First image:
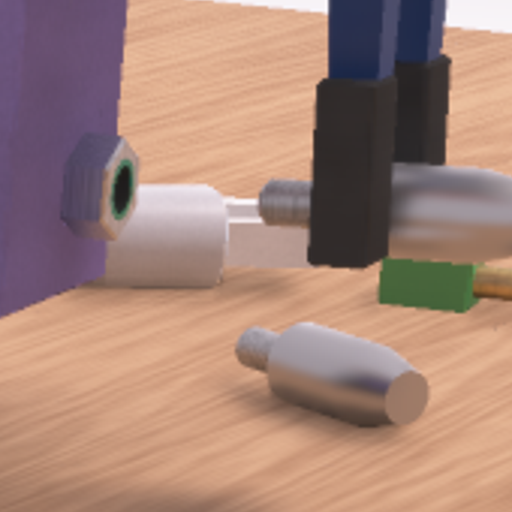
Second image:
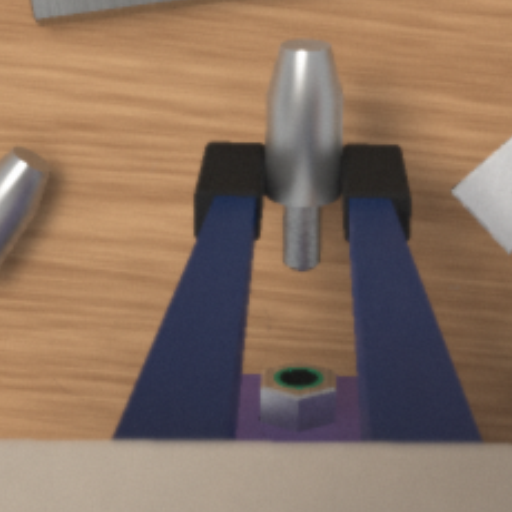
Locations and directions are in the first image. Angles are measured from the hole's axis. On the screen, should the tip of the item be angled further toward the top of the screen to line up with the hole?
Yes
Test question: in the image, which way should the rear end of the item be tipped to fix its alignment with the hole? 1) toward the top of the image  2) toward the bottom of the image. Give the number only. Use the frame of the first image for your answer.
2
